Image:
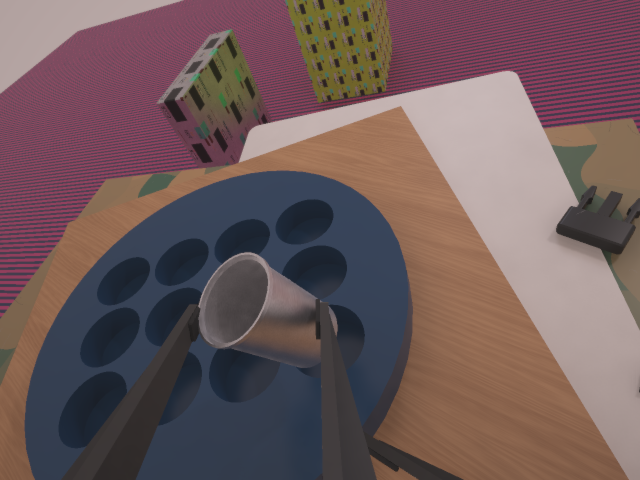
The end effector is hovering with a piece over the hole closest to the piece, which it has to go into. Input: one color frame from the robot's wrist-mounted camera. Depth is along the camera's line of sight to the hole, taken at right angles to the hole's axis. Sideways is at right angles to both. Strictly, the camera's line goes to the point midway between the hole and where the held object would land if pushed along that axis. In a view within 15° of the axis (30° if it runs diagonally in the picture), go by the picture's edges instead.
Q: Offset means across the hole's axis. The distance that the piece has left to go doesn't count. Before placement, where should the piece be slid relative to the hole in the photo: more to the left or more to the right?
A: It should be slid more to the right.

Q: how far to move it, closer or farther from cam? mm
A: farther, 10 mm

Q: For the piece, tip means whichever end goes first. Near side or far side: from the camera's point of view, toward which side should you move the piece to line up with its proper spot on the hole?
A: Far side

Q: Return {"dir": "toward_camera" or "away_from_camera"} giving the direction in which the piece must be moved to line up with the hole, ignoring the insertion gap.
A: {"dir": "away_from_camera"}

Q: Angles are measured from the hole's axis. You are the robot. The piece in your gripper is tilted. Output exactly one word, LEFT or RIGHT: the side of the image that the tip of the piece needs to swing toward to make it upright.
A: LEFT
